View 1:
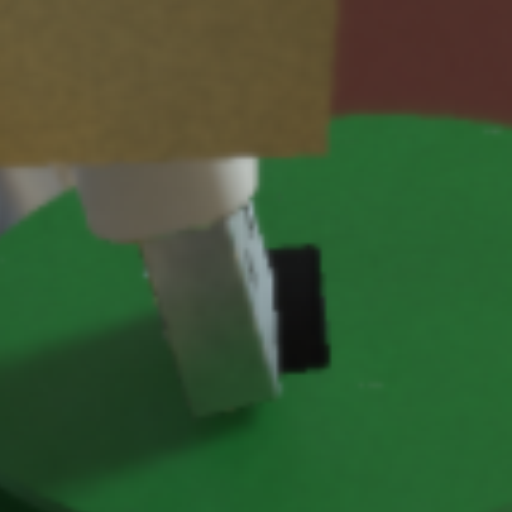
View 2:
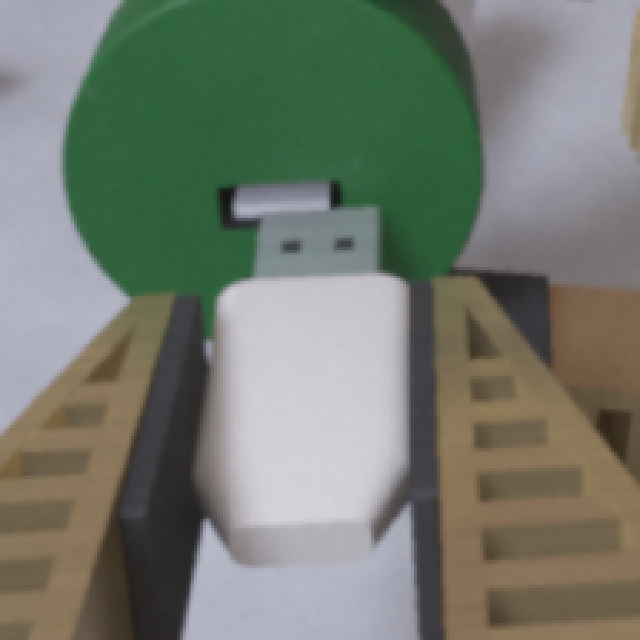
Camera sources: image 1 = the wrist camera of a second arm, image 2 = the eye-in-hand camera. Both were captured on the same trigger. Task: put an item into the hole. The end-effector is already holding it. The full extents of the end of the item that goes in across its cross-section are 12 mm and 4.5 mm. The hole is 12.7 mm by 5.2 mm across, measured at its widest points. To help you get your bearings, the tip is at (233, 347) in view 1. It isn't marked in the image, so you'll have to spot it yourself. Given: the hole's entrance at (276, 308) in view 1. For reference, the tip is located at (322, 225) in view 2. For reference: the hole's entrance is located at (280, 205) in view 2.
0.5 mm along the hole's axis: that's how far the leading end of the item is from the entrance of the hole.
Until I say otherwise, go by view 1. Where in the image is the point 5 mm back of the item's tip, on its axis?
(210, 266)

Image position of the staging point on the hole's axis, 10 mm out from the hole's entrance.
(261, 144)

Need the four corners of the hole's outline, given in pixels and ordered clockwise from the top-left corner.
(225, 253), (318, 243), (331, 369), (229, 380)

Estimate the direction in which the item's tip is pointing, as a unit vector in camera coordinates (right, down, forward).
[0.17, 0.89, 0.43]

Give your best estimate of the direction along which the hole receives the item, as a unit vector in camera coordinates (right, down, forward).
[0.01, 0.91, 0.41]

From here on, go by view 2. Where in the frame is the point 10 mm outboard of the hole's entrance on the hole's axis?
(273, 258)

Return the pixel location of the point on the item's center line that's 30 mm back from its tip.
(306, 453)

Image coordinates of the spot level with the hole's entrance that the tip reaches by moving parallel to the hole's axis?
(322, 222)

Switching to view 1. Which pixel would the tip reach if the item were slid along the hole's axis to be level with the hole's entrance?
(234, 355)

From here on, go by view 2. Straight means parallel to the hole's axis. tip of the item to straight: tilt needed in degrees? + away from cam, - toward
+9.0°

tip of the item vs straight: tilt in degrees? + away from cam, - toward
-9.0°

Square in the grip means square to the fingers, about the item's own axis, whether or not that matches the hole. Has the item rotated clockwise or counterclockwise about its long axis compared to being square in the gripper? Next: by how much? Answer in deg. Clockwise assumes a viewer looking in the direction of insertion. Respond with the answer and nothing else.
Counterclockwise, 0.1°

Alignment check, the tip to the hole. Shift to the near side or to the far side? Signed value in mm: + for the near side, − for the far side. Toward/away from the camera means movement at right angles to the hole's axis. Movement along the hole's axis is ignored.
1.5

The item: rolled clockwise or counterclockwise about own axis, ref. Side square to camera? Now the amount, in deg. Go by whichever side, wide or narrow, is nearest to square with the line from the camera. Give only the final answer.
Counterclockwise, 7.6°

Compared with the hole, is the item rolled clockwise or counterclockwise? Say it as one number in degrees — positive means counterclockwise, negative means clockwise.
0.0

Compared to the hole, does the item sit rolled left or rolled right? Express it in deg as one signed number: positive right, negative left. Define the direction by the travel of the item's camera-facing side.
0.0

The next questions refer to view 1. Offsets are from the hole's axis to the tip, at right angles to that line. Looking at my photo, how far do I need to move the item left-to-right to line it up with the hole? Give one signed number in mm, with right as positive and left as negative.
+2.4 mm

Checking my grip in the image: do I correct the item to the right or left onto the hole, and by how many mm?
Right, 2.4 mm
